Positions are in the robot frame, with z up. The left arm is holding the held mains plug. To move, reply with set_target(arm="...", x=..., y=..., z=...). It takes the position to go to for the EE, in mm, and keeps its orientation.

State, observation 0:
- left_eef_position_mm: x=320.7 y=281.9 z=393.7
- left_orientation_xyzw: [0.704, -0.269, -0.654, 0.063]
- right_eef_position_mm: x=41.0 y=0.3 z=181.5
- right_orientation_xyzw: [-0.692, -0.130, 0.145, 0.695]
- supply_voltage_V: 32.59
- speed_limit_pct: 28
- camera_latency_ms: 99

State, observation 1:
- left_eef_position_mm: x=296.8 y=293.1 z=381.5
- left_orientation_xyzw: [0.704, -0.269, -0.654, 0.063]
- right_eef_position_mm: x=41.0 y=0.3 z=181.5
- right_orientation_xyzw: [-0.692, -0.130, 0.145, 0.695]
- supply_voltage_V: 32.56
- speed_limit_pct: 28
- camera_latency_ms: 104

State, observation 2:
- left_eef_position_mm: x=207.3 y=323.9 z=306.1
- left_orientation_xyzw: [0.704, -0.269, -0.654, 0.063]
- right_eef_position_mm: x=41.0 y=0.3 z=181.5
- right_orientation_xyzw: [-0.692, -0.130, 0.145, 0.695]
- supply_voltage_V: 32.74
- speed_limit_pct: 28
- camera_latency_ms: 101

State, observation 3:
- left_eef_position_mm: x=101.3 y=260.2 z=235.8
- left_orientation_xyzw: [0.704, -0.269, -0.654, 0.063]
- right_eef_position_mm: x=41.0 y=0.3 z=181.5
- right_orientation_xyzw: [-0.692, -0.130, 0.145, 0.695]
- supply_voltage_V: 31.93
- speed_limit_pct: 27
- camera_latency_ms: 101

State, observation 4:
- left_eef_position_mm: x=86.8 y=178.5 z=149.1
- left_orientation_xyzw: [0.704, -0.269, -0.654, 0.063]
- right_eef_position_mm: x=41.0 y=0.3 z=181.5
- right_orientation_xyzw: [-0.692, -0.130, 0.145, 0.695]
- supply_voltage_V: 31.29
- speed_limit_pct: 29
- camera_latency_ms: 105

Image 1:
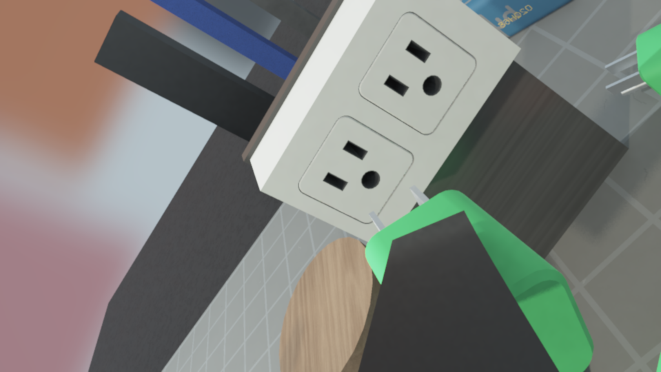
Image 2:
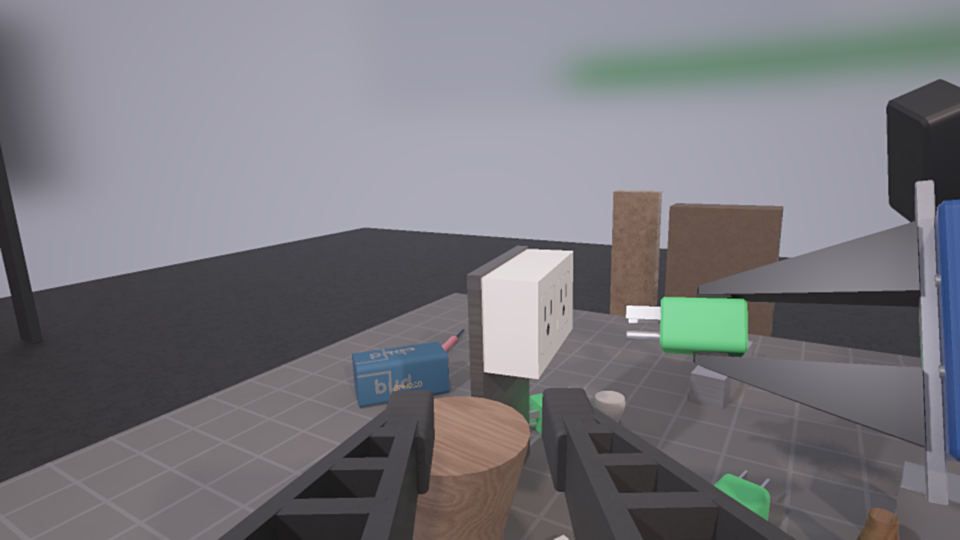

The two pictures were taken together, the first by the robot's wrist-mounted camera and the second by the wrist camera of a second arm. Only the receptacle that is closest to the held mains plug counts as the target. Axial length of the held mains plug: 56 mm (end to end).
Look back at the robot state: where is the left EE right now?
x=86.8 y=178.5 z=149.1
